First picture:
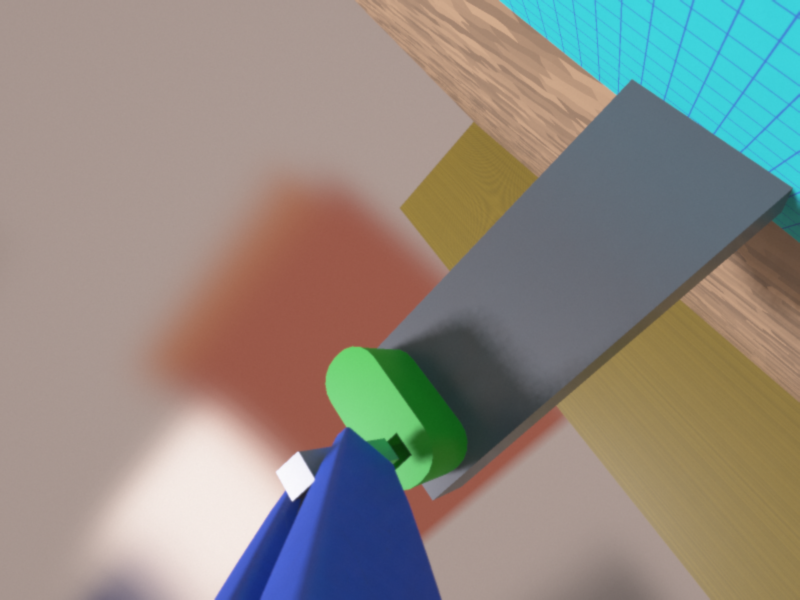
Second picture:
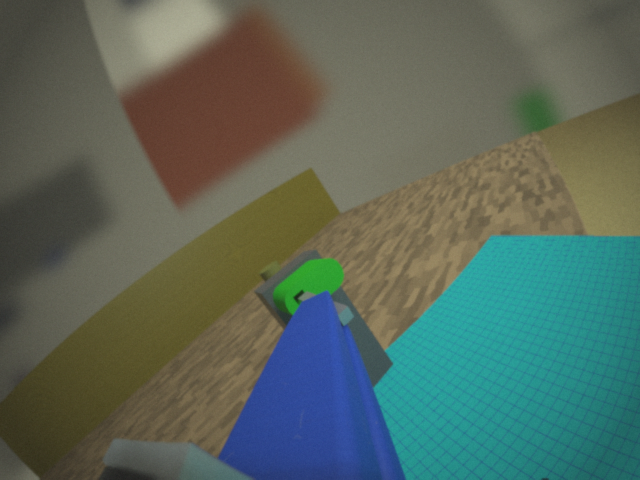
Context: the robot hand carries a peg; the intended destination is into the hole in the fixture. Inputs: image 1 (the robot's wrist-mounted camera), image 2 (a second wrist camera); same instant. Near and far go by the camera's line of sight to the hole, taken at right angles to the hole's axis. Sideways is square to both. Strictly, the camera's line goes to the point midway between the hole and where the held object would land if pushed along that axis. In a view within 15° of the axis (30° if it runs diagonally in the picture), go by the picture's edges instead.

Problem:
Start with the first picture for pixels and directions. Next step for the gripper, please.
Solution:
Swing the peg's back end 7° away from the camera, pivoting on its leading end. Then guide it straight in.
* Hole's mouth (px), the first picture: (395, 451)
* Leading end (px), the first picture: (382, 456)
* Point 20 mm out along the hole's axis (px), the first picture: (355, 462)
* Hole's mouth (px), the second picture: (301, 298)
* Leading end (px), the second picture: (305, 299)
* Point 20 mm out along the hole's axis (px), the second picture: (315, 301)
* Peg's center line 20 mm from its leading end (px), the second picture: (322, 306)
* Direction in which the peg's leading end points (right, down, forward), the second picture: [-0.51, -0.01, 0.86]
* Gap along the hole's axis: 6.7 mm
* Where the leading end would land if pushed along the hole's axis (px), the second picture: (300, 298)
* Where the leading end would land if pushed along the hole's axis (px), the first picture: (395, 452)

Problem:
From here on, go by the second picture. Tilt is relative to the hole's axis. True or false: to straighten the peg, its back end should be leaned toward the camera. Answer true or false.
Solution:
true

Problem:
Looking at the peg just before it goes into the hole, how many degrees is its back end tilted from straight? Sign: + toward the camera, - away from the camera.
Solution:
-4°
